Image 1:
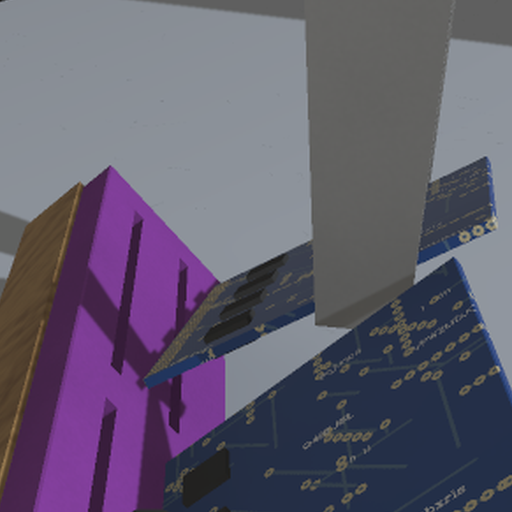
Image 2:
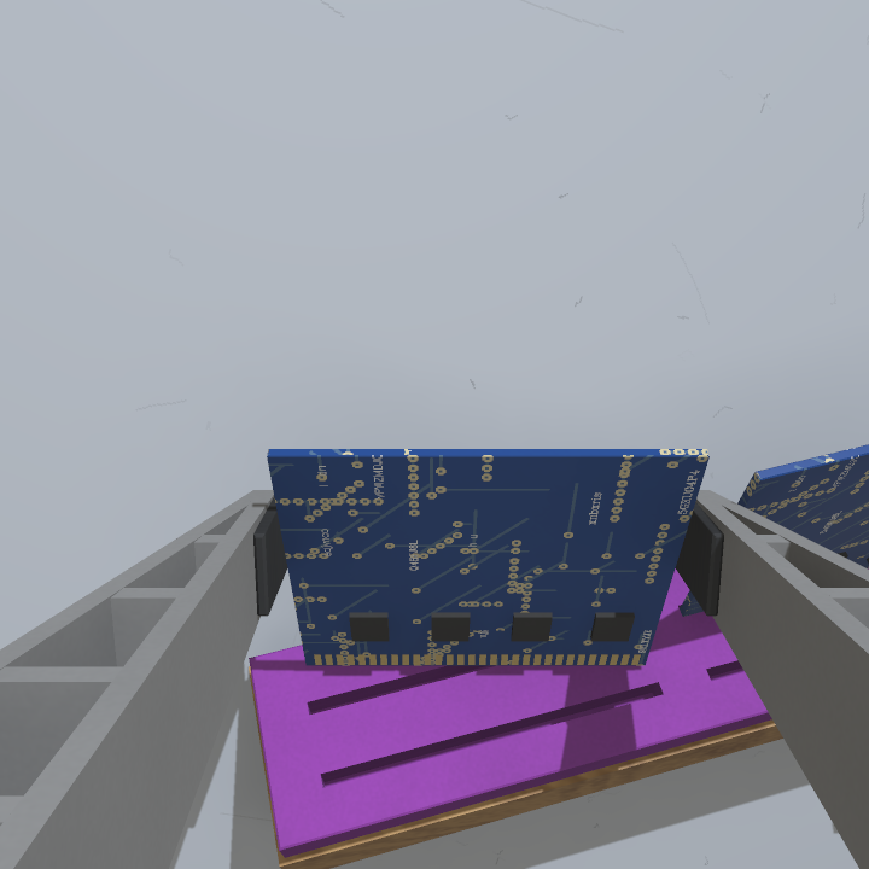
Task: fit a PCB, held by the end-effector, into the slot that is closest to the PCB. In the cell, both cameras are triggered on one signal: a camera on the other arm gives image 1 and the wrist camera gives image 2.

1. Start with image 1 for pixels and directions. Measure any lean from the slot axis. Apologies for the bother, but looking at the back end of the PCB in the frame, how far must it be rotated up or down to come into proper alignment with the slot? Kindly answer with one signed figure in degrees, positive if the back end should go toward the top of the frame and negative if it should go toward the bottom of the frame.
+11°

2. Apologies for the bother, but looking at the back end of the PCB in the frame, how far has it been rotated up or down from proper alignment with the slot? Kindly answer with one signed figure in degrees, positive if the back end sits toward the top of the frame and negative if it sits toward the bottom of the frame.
-11°

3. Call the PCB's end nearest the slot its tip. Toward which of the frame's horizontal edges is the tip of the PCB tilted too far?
Toward the top edge
